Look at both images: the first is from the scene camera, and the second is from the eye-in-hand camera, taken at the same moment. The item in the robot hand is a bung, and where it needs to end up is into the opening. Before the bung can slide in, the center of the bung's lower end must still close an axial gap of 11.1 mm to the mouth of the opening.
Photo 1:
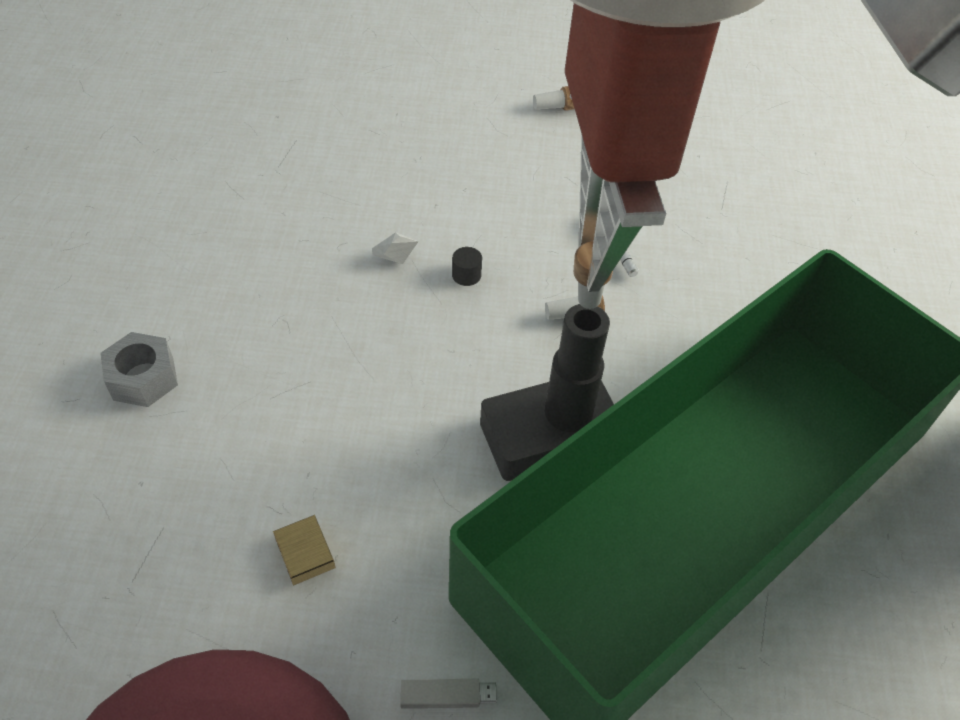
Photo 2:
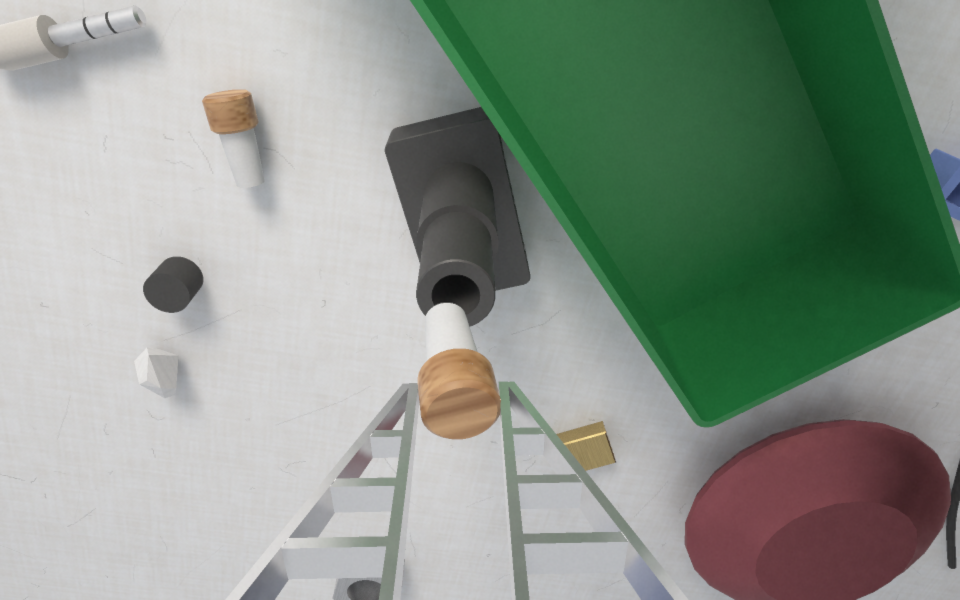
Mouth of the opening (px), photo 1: (587, 320)
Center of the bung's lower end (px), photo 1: (589, 299)
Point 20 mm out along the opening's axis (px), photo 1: (593, 289)
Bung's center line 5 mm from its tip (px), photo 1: (590, 292)
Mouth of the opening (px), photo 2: (455, 296)
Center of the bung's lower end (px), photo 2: (445, 320)
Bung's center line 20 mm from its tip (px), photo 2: (455, 377)
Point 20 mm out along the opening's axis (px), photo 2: (454, 340)
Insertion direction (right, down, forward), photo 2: [-0.02, -0.49, 0.87]
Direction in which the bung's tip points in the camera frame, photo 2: [-0.15, -0.56, 0.81]
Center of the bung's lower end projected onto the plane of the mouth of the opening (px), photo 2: (446, 296)
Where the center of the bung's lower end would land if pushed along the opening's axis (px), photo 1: (586, 316)
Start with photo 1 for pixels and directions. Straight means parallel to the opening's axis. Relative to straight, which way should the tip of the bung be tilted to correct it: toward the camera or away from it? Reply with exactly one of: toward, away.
toward
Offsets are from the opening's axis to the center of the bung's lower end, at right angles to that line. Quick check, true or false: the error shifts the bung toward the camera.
False
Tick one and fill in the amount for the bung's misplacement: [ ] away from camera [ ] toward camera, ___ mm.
Away from camera, 2.1 mm
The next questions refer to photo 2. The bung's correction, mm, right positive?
2.2 mm
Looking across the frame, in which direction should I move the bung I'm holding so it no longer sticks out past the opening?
To the right.
